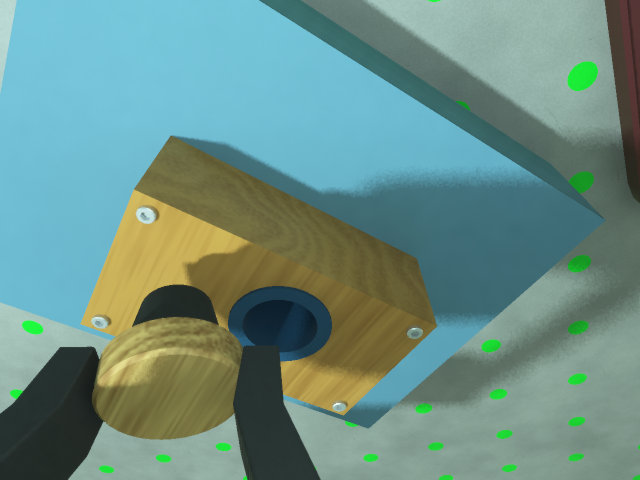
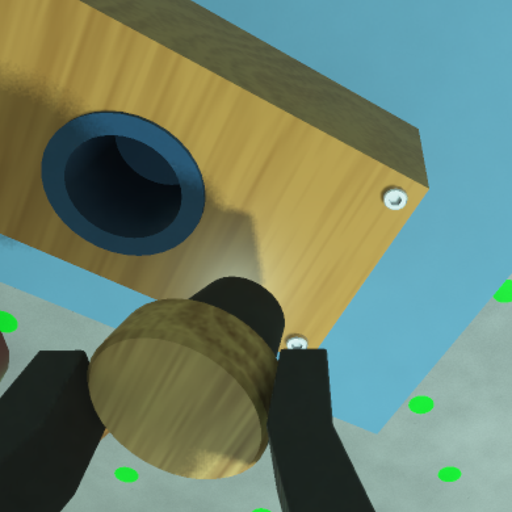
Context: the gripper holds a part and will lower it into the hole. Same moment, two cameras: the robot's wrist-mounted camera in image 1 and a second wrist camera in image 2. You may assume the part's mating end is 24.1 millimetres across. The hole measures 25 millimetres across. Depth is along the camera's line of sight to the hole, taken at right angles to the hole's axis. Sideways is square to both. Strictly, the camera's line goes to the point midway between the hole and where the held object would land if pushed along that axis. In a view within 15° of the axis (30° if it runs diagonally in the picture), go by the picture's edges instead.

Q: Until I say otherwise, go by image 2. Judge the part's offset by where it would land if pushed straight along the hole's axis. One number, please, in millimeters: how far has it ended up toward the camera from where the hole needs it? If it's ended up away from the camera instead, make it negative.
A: -5.5 mm

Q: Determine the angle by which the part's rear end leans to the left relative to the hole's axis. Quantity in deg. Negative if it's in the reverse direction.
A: 12

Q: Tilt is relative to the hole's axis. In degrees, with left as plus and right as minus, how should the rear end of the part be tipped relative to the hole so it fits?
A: -12°
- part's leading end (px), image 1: (177, 310)
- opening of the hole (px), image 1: (280, 327)
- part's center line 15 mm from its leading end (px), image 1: (175, 353)
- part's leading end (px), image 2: (242, 314)
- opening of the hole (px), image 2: (123, 188)
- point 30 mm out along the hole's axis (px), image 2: (57, 266)
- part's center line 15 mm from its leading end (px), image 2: (210, 360)
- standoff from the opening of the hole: 14.9 mm
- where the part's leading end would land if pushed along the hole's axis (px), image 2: (255, 274)
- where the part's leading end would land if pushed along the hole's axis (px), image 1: (189, 275)
